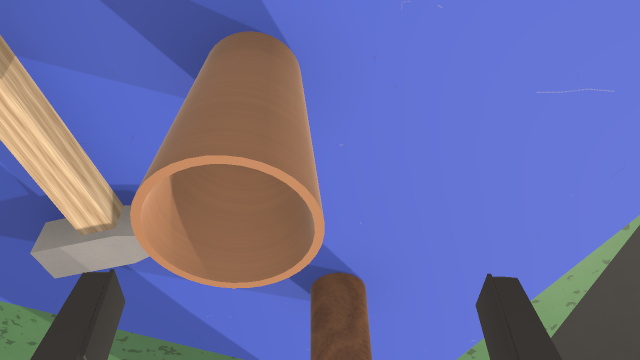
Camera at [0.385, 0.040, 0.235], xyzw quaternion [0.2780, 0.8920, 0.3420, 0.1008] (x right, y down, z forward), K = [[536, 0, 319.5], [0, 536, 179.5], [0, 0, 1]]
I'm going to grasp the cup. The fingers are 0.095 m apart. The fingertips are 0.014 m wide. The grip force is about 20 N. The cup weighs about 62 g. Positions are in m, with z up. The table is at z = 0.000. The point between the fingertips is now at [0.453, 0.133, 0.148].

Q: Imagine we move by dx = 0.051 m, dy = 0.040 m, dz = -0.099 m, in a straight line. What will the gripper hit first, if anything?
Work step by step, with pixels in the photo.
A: Path of the gripper's tip: [302, 287] to [267, 198]
Height above the table: 0.148 m to 0.049 m
After 0.052 m, a finger hits the cup at [148, 245].
Answer: The cup
